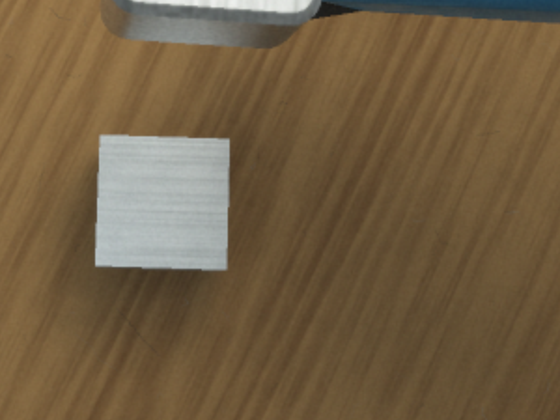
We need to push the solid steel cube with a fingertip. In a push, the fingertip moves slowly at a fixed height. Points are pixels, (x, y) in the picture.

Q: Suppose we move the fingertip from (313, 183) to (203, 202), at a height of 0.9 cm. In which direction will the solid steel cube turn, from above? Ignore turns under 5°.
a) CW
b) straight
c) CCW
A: b
